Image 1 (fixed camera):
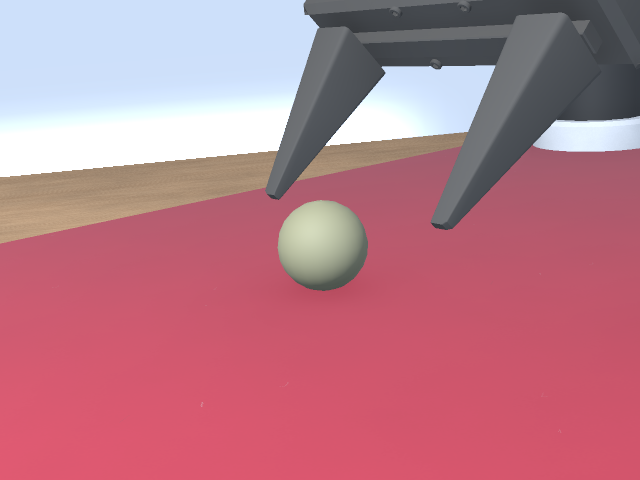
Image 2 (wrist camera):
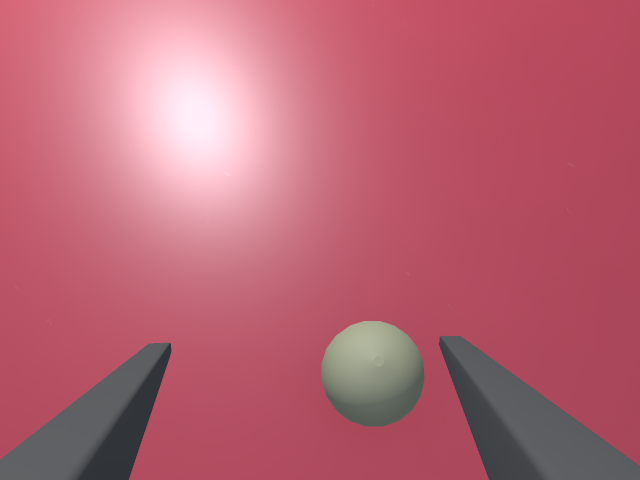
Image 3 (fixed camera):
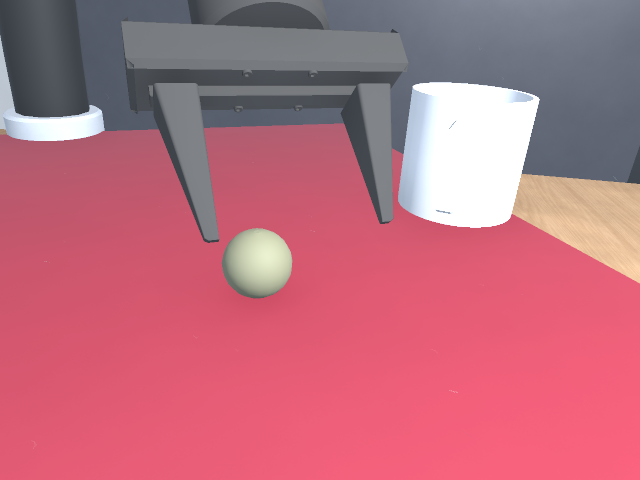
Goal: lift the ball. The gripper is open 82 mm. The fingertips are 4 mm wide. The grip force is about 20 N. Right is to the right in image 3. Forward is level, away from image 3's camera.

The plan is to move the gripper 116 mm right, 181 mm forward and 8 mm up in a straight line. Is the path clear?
No
